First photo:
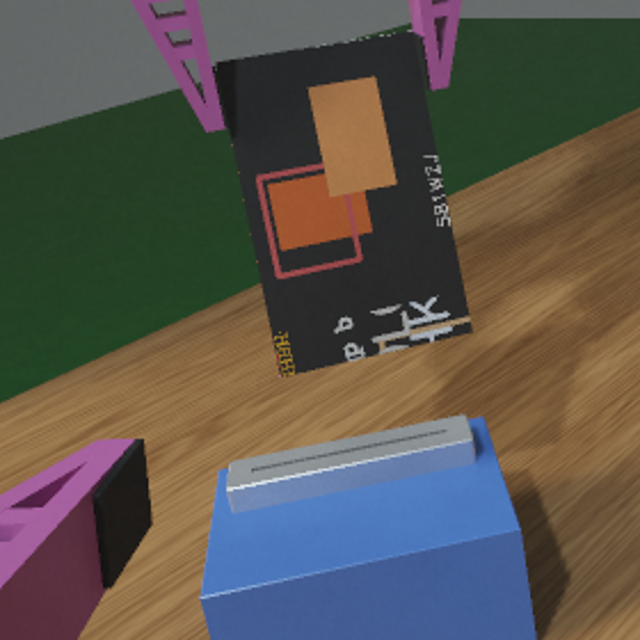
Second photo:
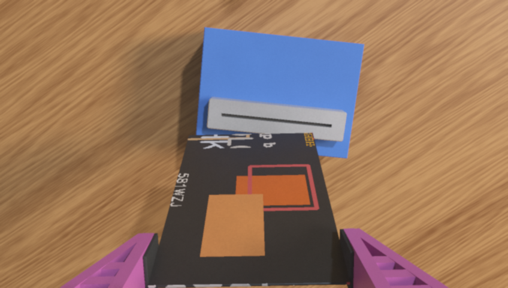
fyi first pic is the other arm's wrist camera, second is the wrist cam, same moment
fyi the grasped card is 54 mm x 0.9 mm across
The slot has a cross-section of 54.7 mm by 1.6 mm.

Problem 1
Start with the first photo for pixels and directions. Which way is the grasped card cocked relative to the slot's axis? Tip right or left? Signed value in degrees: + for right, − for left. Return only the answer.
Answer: 1
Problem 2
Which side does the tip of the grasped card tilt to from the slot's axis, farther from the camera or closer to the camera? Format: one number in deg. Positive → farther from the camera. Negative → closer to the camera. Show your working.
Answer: If it were straight, the grasped card would be seen about 65° from end-on
It's seen about 81° from end-on
Its rear end leans 81 - 65 = 16° farther from the camera, so its tip points closer to the camera
Answer: -16
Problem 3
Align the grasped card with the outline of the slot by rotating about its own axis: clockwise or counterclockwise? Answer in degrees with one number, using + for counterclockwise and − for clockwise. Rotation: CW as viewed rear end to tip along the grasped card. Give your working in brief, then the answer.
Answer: Across its tip, its midline runs from (285, 376) to (467, 333)
Matched to the slot, that would run from (286, 374) to (469, 334)
So it's rolled about 7° counterclockwise
Answer: -7
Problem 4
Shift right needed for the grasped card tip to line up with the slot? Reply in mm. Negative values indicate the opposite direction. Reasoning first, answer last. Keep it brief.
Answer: Tip at (378, 354), slot at (350, 450)
Gap along the axis ≈ 25.6 mm
Pushed straight in, it lands at (393, 435)
Its miss has a component of 45.2 px right
Scale that way ≈ 3.61 px/mm
Offset = 45.2 / 3.61 = 12.5 mm
Answer: -12.5
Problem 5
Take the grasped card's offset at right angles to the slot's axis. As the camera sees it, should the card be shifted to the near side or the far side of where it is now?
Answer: the near side
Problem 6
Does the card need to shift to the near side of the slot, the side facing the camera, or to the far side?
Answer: near
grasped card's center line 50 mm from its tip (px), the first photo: (342, 176)
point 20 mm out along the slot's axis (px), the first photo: (337, 386)
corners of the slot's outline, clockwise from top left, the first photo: (254, 468), (444, 429), (444, 432), (254, 471)
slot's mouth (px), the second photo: (276, 120)
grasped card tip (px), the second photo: (250, 134)
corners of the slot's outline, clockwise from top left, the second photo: (222, 113), (330, 124), (330, 127), (222, 116)
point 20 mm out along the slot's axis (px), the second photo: (279, 127)
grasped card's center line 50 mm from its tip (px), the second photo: (249, 203)
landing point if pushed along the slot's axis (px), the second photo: (250, 124)
